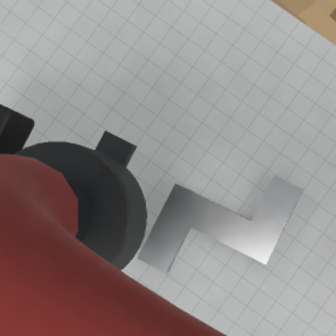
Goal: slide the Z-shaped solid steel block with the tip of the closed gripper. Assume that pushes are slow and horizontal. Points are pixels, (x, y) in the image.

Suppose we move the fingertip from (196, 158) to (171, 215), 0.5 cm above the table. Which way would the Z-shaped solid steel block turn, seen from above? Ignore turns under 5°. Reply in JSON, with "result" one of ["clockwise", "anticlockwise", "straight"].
{"result": "anticlockwise"}
